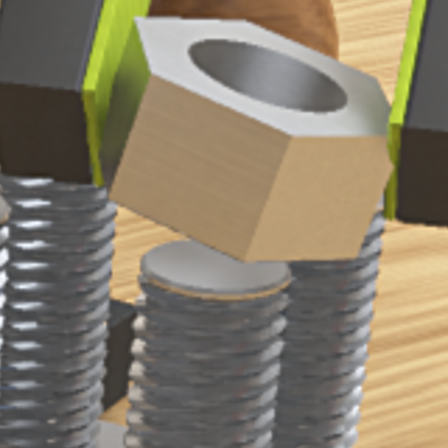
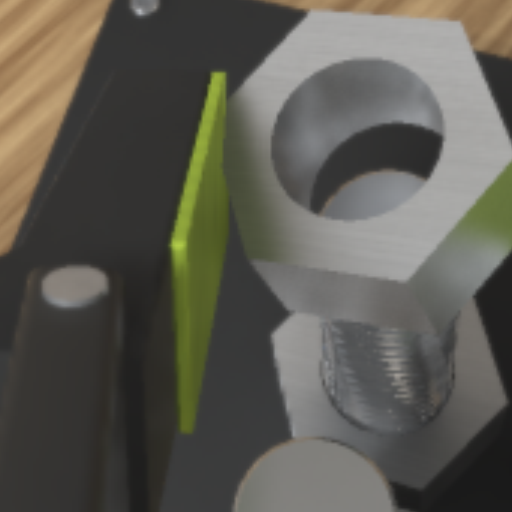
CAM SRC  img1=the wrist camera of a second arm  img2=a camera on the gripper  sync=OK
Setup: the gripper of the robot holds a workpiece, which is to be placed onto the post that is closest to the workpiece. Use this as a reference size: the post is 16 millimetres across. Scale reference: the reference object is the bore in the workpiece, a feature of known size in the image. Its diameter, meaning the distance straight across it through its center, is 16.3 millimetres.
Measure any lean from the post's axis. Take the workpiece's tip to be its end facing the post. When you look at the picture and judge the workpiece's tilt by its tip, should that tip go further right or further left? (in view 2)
The tip should go further left.

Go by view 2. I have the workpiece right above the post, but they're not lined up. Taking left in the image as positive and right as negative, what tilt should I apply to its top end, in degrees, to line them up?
-14°

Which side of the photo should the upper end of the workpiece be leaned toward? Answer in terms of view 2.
The right.

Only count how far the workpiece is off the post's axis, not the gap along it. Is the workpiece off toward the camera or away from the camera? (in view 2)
away from the camera

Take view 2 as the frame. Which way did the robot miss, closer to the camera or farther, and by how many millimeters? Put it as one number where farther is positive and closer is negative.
+1 mm
